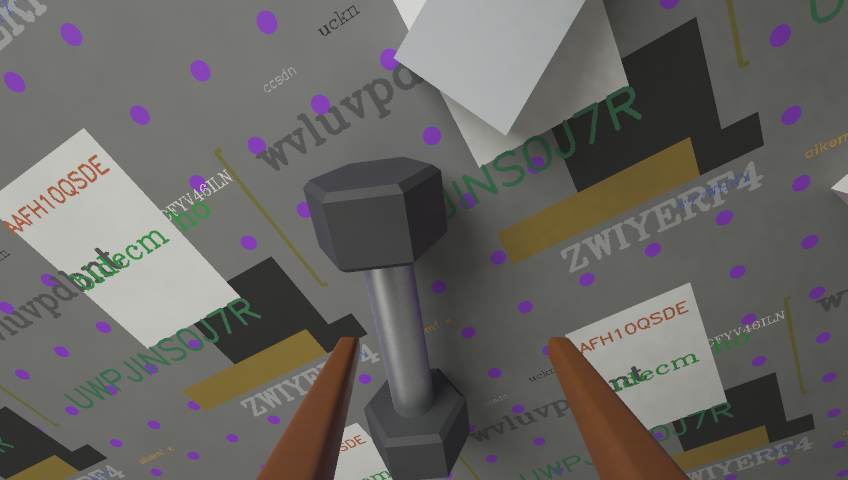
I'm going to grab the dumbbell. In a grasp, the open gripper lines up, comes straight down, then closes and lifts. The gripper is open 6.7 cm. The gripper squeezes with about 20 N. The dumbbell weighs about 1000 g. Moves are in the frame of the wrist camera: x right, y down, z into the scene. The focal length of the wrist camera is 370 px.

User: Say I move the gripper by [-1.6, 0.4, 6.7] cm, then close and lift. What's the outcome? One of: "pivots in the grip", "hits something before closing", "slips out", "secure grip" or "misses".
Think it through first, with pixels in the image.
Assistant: Open fingertips: [351, 316] and [476, 316]
Their height above the table: 1.7 cm
Way in: clear.
The fingers overlap it by 2.1 cm from their tips.
Width at the pads: 2.4 cm
Once gripped, the pads press on it about 5° from head-on.
Weight: about 1000 g
Center of mass: [400, 330], 0.3 cm horizontally from the middle of where it's gripped
The pads can hold that.
Answer: secure grip

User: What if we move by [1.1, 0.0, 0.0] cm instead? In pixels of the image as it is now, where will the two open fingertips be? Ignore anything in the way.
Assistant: [391, 344] and [579, 345]

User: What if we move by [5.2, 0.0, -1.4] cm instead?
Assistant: [517, 357] and [728, 357]

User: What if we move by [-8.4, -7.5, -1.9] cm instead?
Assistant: [69, 115] and [291, 116]

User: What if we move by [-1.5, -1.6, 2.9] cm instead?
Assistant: [337, 289] and [492, 290]

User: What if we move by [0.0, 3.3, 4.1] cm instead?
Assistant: [375, 391] and [518, 391]

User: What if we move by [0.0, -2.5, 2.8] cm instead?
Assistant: [371, 269] and [526, 269]

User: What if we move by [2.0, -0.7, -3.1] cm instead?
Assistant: [414, 351] and [660, 352]

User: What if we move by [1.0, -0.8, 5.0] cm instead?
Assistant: [397, 300] and [533, 300]
